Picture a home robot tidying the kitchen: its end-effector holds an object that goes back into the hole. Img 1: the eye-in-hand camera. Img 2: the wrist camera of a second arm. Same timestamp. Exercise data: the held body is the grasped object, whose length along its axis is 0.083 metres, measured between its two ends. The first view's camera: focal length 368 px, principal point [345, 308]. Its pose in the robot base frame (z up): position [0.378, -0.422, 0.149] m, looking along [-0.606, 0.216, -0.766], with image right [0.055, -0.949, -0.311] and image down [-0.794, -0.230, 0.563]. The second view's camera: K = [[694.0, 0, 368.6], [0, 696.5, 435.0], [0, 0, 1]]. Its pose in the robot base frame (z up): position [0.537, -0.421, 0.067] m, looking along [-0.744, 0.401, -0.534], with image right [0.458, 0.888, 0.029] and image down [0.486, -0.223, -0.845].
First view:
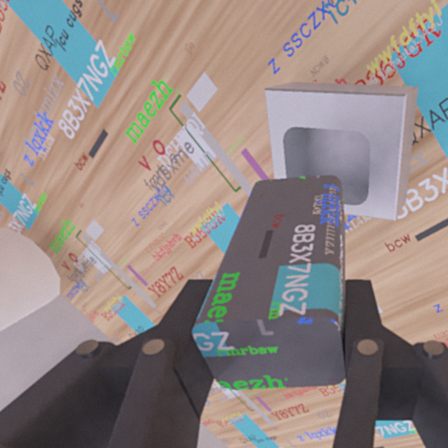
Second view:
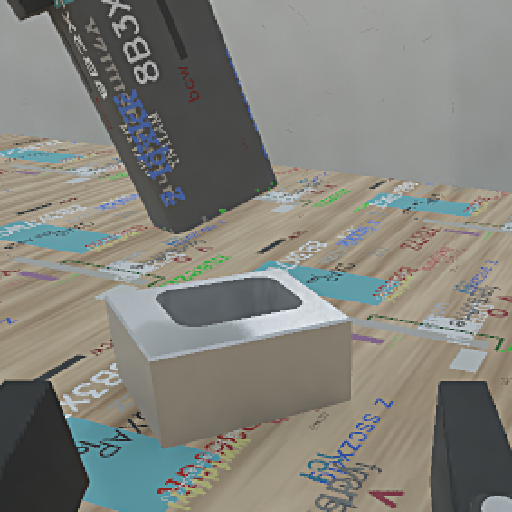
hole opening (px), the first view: [325, 167]
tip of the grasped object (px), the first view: [300, 209]
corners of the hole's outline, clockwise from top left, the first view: [281, 125], [371, 131], [368, 207], [287, 197]
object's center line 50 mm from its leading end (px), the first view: [287, 280]
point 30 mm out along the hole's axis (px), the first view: [300, 187]
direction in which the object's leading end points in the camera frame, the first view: [0.00, -0.68, 0.74]
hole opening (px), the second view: [229, 299]
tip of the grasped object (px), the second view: [215, 204]
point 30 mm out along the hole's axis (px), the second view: [221, 206]
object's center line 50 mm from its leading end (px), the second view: [139, 32]
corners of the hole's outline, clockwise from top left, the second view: [150, 293], [269, 274], [310, 306], [181, 330]
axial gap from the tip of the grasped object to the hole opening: 28.1 mm
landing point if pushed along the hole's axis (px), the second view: [222, 289]
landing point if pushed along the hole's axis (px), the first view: [324, 188]
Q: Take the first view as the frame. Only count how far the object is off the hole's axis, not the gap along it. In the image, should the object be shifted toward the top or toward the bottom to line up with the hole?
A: Toward the top
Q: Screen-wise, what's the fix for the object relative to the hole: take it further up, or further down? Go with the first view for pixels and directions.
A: Take it further up on the screen.
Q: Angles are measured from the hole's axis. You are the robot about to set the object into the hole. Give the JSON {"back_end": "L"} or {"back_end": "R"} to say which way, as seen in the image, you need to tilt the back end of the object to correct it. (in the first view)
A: {"back_end": "L"}
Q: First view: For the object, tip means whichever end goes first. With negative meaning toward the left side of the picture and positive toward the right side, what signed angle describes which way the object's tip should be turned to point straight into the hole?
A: +18°
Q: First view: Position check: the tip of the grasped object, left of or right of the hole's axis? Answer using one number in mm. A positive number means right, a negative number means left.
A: -1.3
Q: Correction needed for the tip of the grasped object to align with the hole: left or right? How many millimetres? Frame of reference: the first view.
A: right, 1.3 mm
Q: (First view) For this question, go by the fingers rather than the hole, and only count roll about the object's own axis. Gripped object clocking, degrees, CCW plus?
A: +4°
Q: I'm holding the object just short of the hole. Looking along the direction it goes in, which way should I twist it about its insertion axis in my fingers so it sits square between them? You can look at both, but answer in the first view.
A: Clockwise
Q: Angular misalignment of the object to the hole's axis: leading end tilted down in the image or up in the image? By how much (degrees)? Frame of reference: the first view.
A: up, 6°
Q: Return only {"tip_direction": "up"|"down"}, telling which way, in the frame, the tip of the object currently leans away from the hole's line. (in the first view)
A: {"tip_direction": "up"}
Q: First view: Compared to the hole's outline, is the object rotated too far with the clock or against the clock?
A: against
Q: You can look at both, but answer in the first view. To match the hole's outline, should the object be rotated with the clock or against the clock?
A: with
